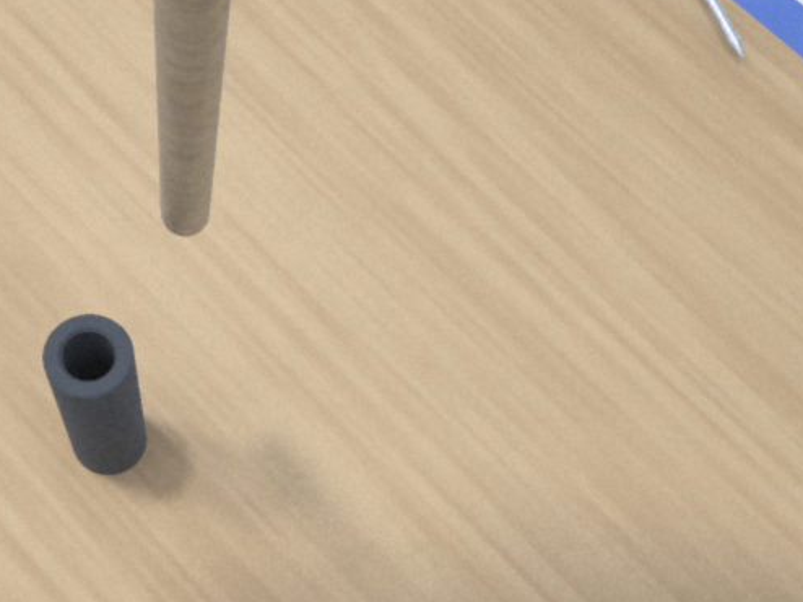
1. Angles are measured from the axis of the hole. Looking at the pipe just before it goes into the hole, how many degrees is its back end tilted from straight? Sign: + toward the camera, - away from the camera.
+11.6°

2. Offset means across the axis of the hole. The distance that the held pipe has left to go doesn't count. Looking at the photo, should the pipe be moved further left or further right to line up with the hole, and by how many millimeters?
Further left, 18.3 mm

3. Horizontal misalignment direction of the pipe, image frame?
right

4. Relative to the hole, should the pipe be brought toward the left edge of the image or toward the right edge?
It should be brought toward the left edge.

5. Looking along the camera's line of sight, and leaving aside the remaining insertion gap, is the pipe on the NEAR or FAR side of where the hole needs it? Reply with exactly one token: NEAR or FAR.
FAR

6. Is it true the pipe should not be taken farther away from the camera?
Yes
